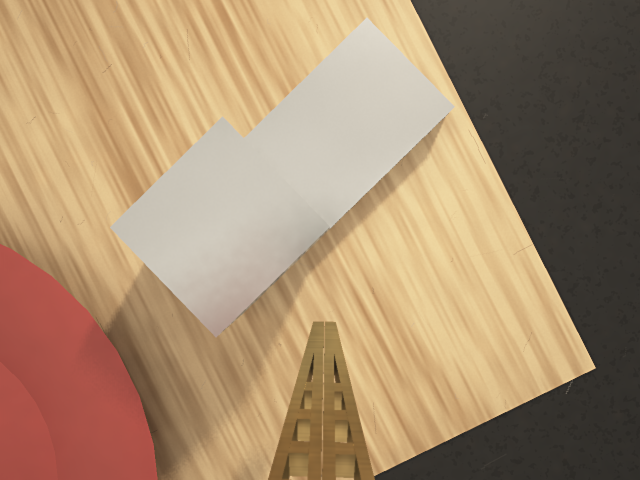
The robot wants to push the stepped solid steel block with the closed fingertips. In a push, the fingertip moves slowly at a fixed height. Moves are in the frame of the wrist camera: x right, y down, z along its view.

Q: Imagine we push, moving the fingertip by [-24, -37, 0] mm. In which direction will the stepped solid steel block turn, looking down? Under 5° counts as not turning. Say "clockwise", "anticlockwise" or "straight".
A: clockwise
